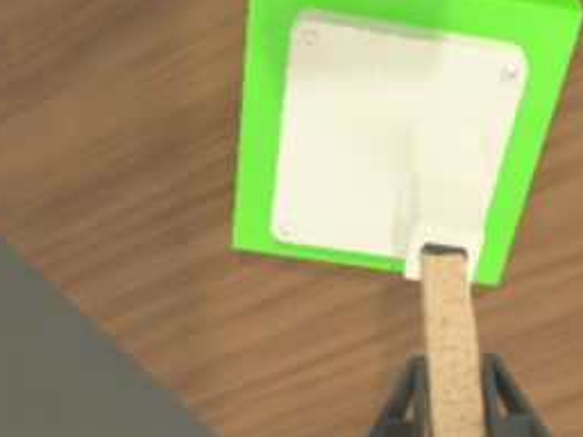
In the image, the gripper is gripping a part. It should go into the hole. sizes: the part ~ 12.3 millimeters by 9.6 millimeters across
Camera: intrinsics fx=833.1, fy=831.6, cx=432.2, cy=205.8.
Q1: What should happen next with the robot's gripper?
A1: Swing the part's back end 13 degrees away from the camera, pivoting on its tip. Twist it 14 degrees clockwise, as seen from its back end. Move the part 1 mm toward the camera. Then push it straight in.

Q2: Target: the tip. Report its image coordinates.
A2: [443, 266]

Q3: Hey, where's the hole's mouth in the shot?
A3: [443, 256]

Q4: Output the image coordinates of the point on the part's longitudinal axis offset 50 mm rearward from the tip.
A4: [453, 373]

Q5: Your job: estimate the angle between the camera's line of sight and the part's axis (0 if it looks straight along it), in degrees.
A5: 28 degrees

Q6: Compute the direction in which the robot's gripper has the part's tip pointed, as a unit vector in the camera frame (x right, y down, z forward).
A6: [-0.03, -0.40, 0.92]

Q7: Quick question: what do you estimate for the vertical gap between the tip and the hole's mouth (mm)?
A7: 3 mm

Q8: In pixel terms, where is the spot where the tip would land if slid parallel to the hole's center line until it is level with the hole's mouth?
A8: [443, 259]
